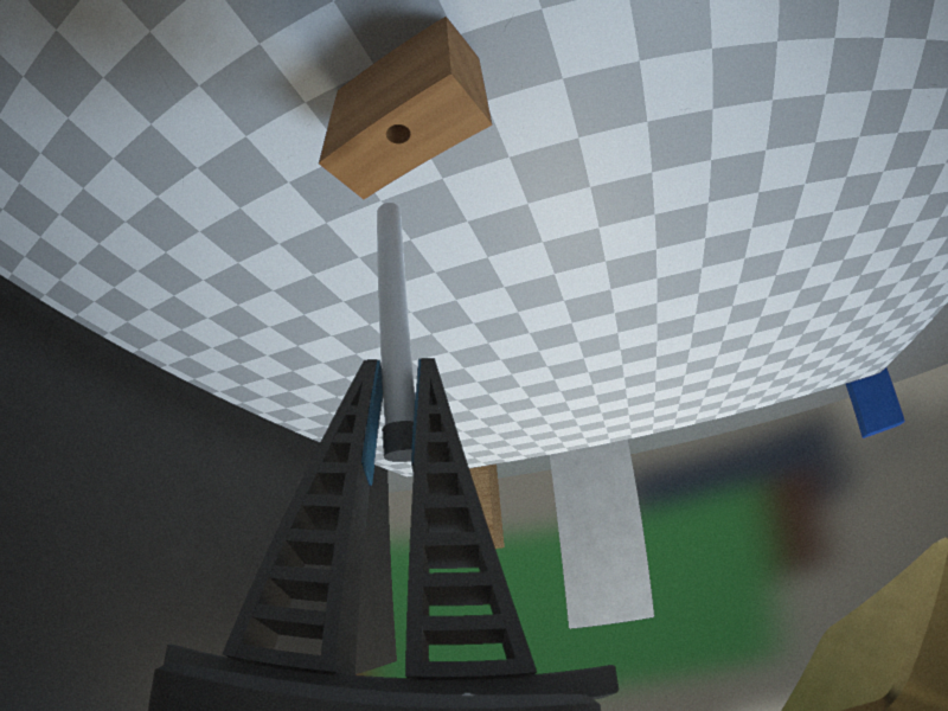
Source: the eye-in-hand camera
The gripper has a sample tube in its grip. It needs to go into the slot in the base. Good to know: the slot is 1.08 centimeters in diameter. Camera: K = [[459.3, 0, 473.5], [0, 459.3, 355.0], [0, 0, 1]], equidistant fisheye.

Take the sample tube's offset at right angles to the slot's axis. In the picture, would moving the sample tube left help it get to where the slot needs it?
No
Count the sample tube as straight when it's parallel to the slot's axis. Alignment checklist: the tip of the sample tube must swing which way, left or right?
right
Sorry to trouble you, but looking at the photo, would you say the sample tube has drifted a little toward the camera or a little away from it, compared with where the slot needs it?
away
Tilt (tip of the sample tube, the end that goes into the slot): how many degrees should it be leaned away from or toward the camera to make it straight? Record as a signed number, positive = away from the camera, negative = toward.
-2°
